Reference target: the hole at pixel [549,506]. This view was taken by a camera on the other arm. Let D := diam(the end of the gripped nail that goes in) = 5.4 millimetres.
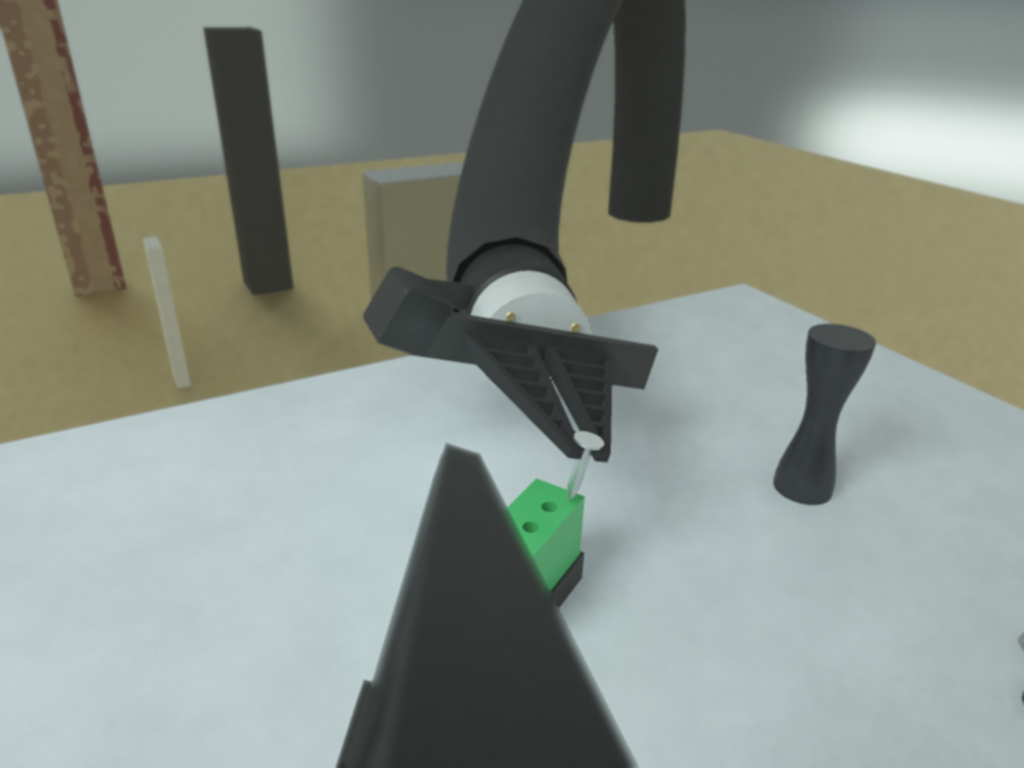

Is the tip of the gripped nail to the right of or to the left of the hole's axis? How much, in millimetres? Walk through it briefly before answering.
Tip at [568, 502], hole at [549, 506]
Gap along the axis ≈ 0.2 mm
Pushed straight in, it lands at [568, 502]
Its miss has a component of 18.5 px to the right
Scale that way ≈ 2.48 px/mm
Offset = 18.5 / 2.48 = 7.5 mm
Answer: 7.5 mm right
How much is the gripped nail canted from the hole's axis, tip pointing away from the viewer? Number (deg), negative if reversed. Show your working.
If it were straight, the gripped nail would be seen about 52° from end-on
It's seen about 58° from end-on
Its back end leans 58 - 52 = 6° away from the viewer, so its tip points toward the viewer
Answer: -6
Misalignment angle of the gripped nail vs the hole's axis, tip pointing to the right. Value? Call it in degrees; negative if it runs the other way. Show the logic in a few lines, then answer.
Tip at [568, 502]
30 mm back along its center line: [588, 439]
If it were straight, that would be at [572, 440]
The difference has a component of 16.1 px to the right
At about 2.59 px/mm, that's 16.1 / 2.59 = 6.2 mm
Its back end leans asin(6.2 / 30) = 12° that way, so its tip points to the left
Answer: -12
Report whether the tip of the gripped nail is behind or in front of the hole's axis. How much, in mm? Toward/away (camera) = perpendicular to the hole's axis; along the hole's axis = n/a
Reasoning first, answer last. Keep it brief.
Tip at [568, 502], hole at [549, 506]
Gap along the axis ≈ 0.2 mm
Pushed straight in, it lands at [568, 502]
Its miss has a component of 5.4 px away from the viewer
Scale that way ≈ 1.53 px/mm
Offset = 5.4 / 1.53 = 3.5 mm
Answer: 3.5 mm behind
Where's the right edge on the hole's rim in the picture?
[557, 507]
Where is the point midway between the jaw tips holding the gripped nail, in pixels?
[589, 455]
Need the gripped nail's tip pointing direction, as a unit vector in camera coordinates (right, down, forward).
[-0.24, 0.88, 0.41]
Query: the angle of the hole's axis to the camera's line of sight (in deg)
52
